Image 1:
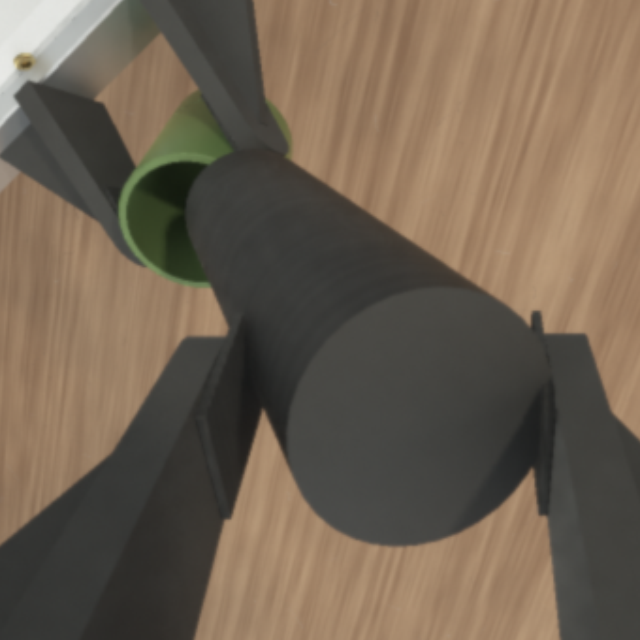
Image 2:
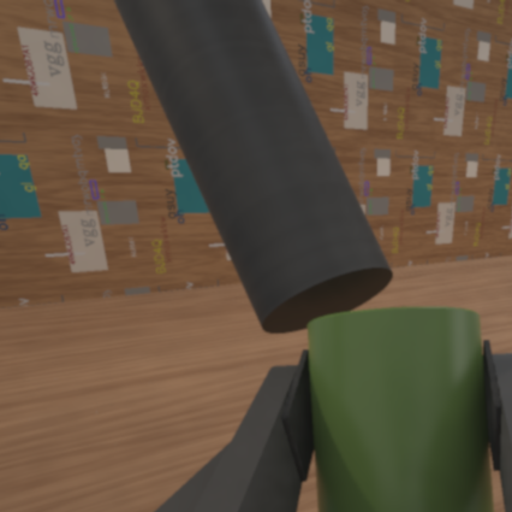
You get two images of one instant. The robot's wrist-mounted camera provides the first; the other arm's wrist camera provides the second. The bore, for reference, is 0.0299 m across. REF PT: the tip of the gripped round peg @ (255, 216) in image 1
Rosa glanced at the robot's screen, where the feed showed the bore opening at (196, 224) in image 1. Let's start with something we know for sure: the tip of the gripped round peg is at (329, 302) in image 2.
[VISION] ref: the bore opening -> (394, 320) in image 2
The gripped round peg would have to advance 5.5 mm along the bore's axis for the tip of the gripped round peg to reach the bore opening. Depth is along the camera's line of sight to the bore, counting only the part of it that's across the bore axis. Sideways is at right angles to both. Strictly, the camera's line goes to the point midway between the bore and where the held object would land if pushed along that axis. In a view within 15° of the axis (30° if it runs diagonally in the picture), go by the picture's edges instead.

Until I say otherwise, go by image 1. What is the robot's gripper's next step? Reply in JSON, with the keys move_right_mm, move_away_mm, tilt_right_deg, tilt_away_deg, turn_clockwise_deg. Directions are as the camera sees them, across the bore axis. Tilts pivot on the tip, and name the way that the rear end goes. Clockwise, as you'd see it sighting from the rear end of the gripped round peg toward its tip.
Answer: {"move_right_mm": -11.0, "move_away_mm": 10.1, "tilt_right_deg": -11, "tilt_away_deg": 19, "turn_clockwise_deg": 0}
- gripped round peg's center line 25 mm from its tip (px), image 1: (276, 241)
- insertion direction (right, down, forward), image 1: [-0.09, -0.55, 0.83]
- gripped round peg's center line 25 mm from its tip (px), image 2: (280, 196)
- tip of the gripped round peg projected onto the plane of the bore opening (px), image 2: (331, 328)
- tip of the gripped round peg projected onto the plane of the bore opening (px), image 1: (258, 206)
